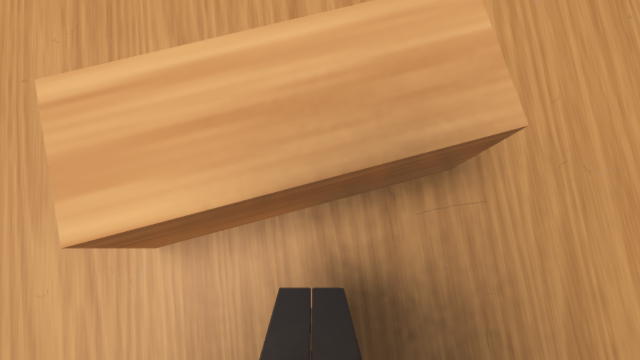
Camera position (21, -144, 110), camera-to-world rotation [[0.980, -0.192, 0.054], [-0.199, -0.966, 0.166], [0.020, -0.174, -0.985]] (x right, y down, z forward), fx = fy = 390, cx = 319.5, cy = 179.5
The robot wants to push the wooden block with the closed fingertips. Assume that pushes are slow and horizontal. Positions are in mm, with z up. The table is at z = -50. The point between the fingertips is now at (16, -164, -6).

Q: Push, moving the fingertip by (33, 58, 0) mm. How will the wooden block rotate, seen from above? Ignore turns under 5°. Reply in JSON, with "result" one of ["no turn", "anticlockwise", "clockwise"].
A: {"result": "anticlockwise"}

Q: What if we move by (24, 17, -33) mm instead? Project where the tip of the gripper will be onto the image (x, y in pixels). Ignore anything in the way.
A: (365, 246)
